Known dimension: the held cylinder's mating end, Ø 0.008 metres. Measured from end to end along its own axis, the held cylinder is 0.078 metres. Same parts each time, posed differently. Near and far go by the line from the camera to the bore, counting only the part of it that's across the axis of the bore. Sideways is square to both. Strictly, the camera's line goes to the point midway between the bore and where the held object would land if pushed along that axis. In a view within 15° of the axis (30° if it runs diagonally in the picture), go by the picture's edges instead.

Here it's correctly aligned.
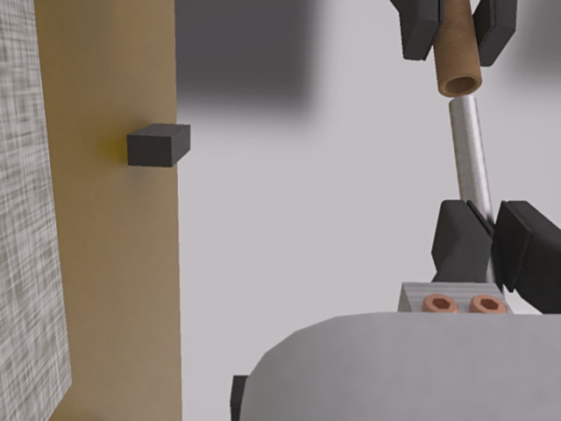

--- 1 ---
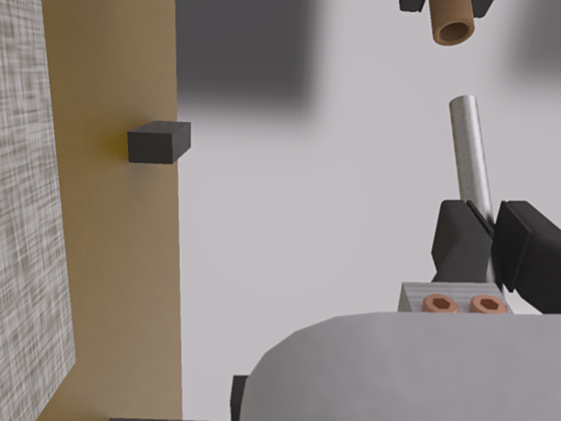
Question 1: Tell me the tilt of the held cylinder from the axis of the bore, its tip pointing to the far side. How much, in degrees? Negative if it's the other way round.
0

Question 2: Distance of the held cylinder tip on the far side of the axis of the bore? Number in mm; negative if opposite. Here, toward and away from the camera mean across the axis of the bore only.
-0.5

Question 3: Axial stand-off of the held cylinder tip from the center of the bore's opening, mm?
26.0 mm

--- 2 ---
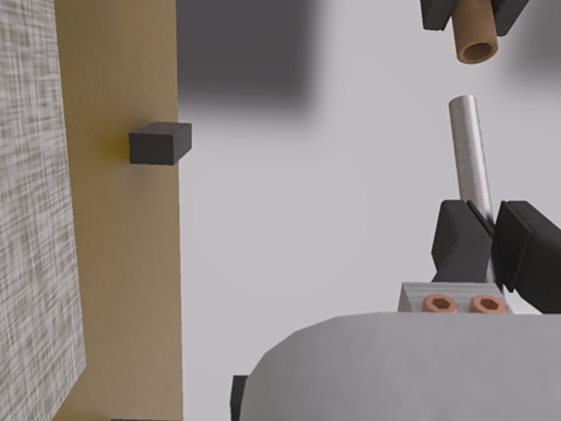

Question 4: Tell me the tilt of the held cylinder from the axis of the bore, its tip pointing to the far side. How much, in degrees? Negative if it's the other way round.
0

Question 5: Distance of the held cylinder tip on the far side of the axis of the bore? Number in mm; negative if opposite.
-8.9

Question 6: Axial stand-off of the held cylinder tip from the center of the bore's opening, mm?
22.6 mm

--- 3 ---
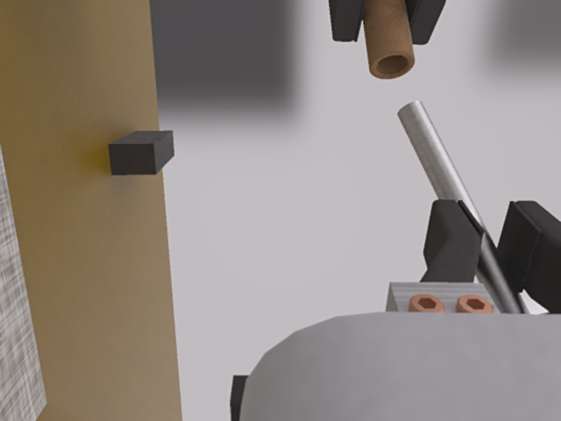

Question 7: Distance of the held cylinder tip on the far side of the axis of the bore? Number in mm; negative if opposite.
+13.0

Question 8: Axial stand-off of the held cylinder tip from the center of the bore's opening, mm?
7.1 mm

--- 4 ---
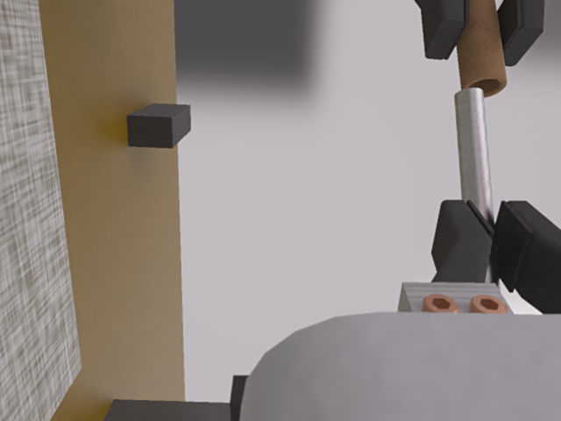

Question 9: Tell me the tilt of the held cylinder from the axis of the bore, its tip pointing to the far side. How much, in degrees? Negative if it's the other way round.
-4

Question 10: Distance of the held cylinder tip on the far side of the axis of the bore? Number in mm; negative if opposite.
-5.8

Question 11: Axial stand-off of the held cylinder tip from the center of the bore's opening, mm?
4.3 mm

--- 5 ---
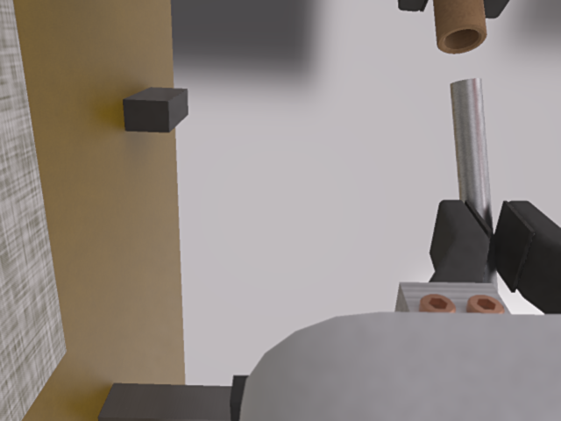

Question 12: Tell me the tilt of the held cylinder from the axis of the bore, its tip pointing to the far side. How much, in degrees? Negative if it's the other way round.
-20

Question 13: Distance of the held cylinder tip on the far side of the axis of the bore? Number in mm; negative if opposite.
+1.4

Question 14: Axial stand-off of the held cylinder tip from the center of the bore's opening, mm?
11.6 mm

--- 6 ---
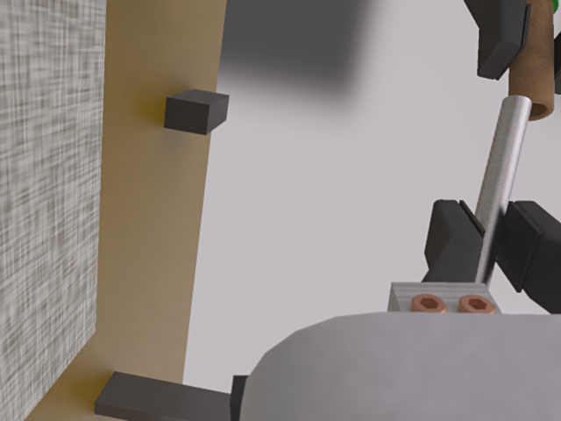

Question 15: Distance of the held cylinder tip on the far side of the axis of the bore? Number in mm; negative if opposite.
-11.2

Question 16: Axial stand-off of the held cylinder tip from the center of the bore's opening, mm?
3.2 mm

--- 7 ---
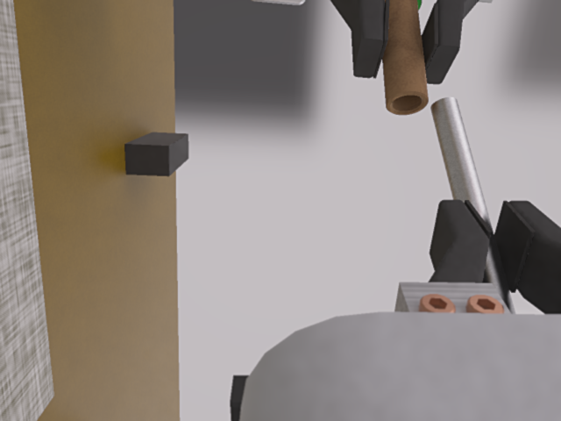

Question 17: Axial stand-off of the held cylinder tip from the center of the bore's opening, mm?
0.6 mm
